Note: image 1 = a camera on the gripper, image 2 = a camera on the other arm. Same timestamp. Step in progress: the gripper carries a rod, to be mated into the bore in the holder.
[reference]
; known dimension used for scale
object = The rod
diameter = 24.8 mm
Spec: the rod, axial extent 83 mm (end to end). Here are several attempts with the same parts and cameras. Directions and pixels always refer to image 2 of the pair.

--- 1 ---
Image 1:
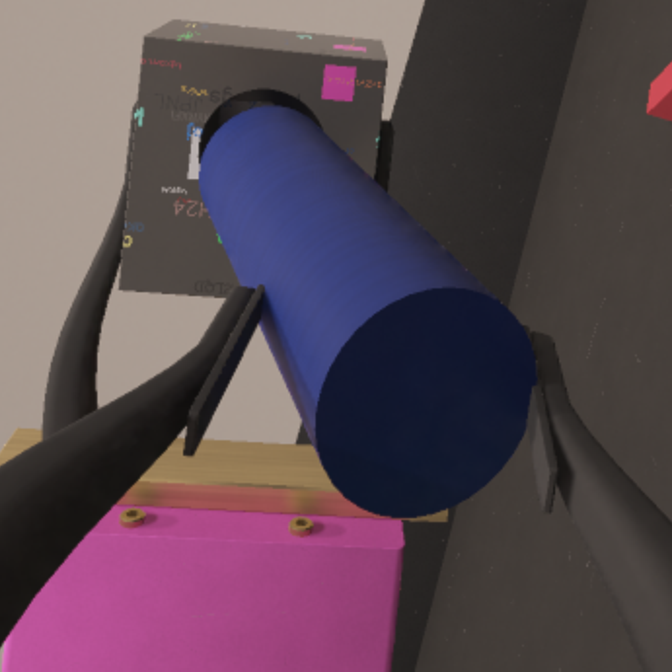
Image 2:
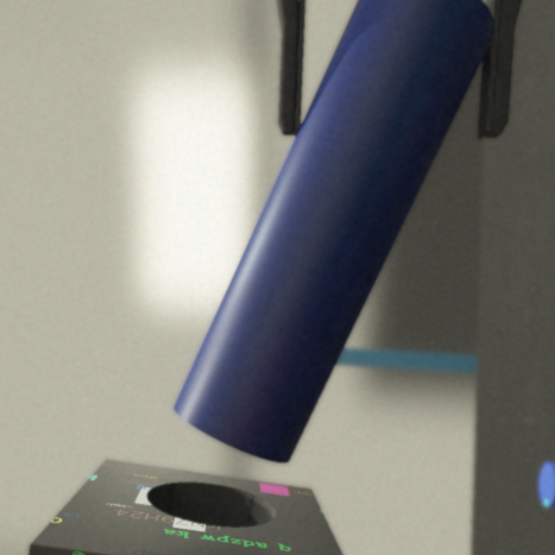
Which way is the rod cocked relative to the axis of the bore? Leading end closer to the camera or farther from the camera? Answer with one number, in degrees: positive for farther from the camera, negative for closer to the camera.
0

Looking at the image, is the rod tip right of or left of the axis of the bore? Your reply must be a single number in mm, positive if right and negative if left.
2.0
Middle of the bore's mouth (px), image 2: (211, 502)
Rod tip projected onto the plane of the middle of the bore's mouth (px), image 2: (221, 503)
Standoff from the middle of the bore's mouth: 14.3 mm

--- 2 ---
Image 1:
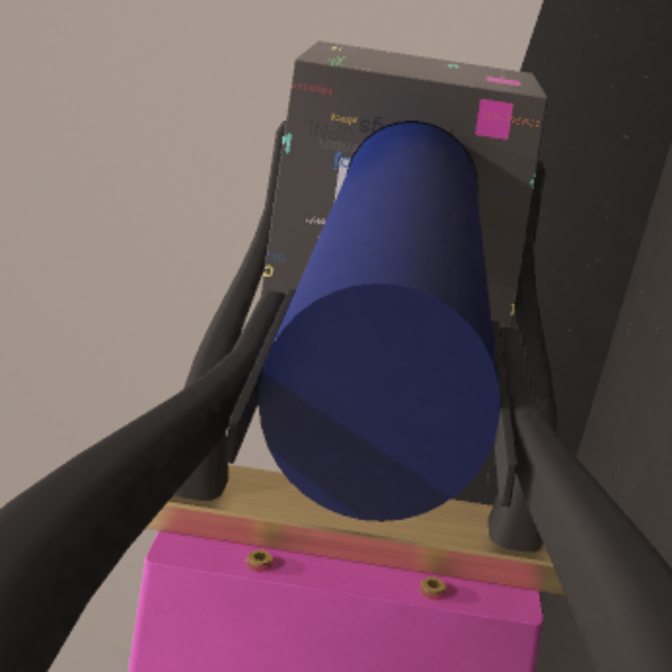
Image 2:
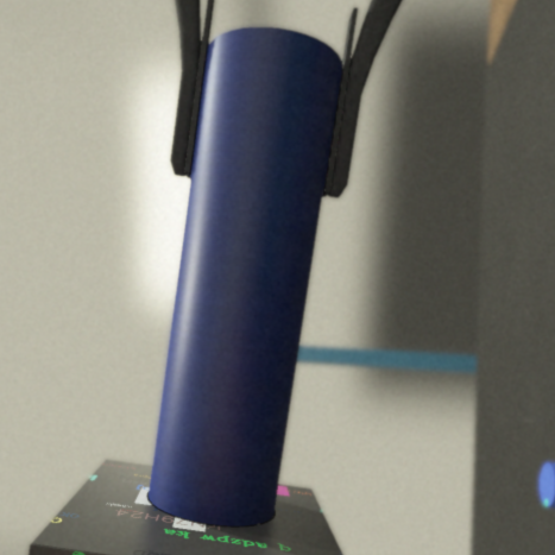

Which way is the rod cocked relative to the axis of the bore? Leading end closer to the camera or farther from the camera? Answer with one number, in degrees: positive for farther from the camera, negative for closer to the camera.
0

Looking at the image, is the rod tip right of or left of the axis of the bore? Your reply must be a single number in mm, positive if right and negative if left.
0.0
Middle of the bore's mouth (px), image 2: (211, 502)
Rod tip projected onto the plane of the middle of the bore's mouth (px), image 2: (211, 502)
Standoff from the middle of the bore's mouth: 0.1 mm

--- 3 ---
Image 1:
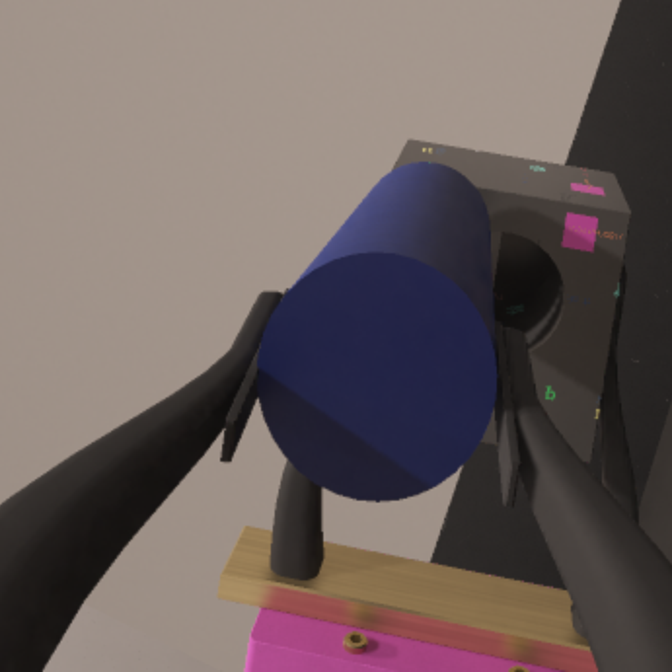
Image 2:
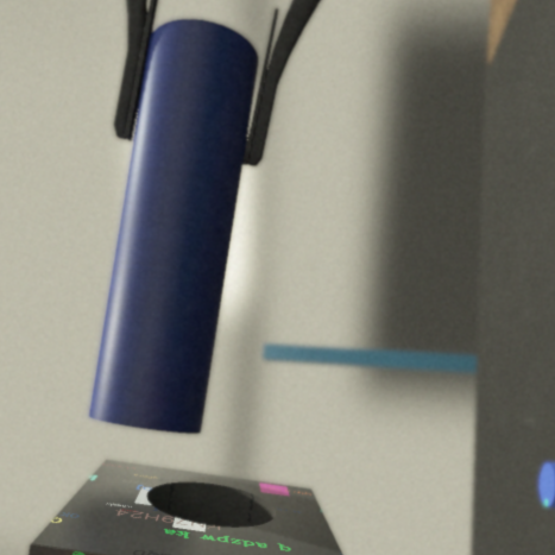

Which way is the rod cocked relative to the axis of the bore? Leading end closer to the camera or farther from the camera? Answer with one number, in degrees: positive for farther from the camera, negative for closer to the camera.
-7

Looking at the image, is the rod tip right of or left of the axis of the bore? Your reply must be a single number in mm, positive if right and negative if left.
-15.7
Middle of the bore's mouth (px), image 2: (211, 502)
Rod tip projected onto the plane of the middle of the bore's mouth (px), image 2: (139, 471)
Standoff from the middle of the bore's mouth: 10.6 mm

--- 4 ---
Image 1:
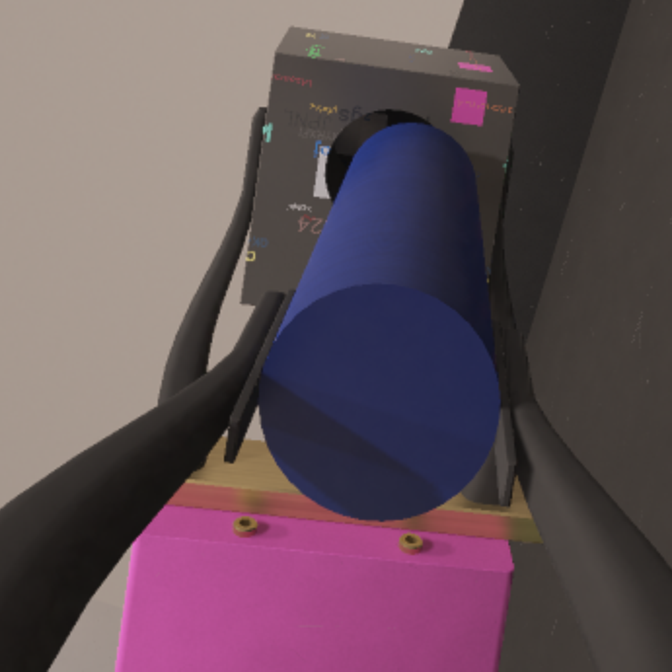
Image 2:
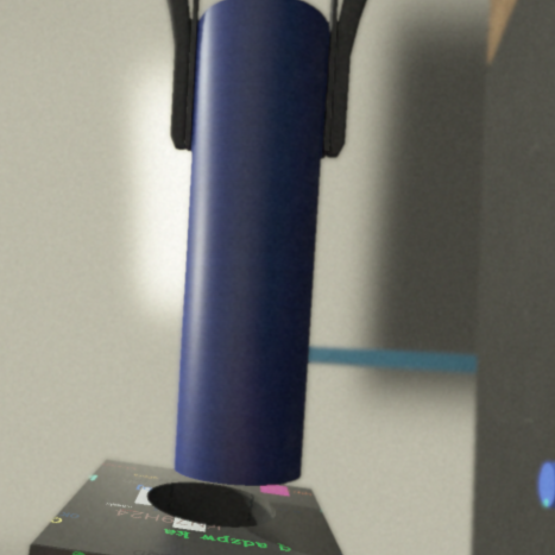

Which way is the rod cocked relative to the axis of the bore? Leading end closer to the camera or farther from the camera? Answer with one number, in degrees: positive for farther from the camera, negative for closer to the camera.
-3

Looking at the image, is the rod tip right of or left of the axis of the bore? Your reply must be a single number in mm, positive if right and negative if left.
4.1
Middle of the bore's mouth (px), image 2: (211, 502)
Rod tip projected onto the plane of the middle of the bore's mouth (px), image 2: (232, 505)
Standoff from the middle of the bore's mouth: 7.1 mm
